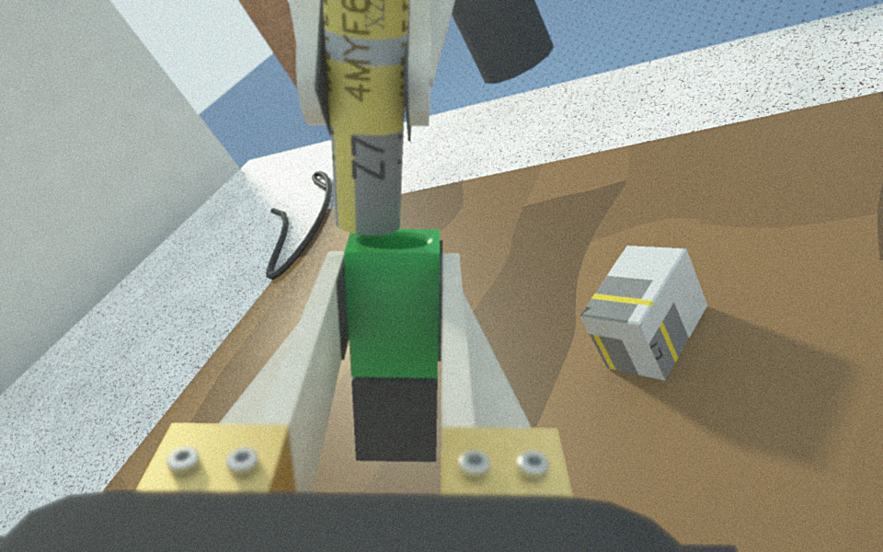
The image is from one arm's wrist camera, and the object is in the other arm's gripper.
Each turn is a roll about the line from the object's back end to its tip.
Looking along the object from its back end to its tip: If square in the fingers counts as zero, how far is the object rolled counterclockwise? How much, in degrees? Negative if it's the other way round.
0
